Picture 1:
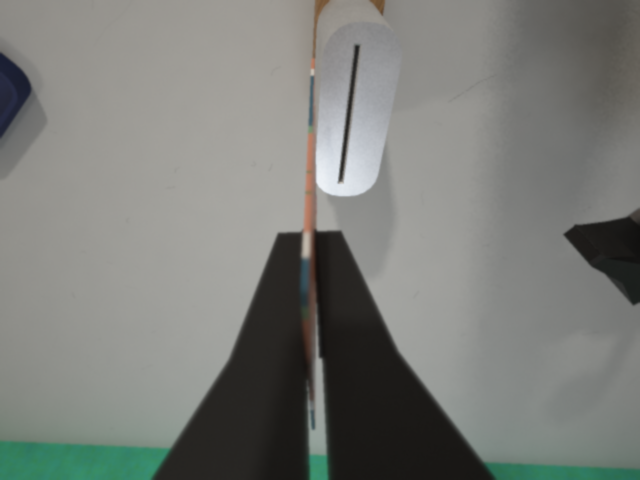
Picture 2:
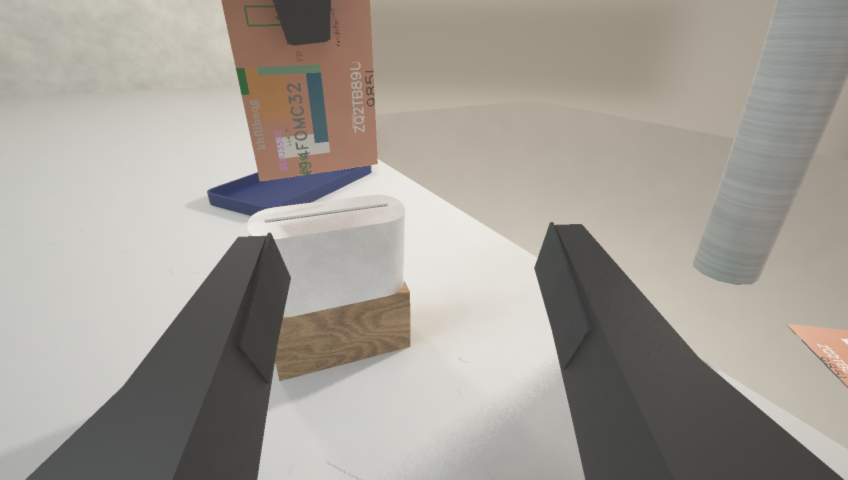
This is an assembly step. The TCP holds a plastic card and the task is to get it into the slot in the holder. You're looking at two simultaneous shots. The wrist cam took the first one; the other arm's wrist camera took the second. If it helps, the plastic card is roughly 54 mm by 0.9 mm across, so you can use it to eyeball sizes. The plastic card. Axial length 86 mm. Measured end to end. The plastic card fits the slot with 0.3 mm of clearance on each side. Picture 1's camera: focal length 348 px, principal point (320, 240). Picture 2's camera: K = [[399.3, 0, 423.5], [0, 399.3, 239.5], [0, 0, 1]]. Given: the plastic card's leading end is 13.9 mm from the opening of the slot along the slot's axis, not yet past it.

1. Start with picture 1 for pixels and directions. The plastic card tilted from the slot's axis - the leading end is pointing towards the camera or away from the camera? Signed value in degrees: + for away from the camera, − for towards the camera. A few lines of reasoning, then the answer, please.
If it were straight, the plastic card would be seen about 28° from end-on
It's seen about 29° from end-on
Its tail end leans 29 - 28 = 1° away from the camera, so its leading end points towards the camera
So: -1

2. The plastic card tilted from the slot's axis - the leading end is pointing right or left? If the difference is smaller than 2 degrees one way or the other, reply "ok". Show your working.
Leading end at (314, 140)
50 mm back along its center line: (312, 240)
If it were straight, that would be at (321, 238)
The difference has a component of 9.3 px left
At about 3.95 px/mm, that's 9.3 / 3.95 = 2.4 mm
Its tail end leans asin(2.4 / 50) = 3° that way, so its leading end points right
So: right

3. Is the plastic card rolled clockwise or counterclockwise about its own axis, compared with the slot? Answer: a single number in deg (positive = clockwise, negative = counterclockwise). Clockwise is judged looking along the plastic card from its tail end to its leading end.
-4

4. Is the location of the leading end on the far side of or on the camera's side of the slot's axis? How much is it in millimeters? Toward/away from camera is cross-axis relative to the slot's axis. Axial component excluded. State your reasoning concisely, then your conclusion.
Picture 1: leading end at (314, 140), slot at (348, 124)
Picture 2: leading end at (321, 172), slot at (329, 212)
Let g be the gap along the axis, d the offset away from picture 1's camera, and s the offset to the right in picture 1
s ≈ -13.1 mm
In picture 1 it looks 2.2 mm out along the axis: 0.45 g + 0.89 d + 0.09 s = 2.2
In picture 2 it looks 18.6 mm out along the axis: 0.87 g - 0.17 d - 0.46 s = 18.6
Solving: g = 13.8 mm, d = -3.2 mm
So: camera's side, 3.2 mm
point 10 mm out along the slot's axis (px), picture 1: (350, 136)
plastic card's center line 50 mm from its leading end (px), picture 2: (306, 52)
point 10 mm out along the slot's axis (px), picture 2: (327, 192)
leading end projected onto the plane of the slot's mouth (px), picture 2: (324, 199)
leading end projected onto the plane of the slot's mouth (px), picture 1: (313, 122)

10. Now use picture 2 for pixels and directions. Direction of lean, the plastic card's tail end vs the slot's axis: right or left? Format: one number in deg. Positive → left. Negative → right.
1

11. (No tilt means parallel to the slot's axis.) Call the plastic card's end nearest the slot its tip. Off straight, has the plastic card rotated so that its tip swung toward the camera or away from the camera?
Toward the camera

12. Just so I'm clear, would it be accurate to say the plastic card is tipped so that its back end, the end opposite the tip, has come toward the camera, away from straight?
No
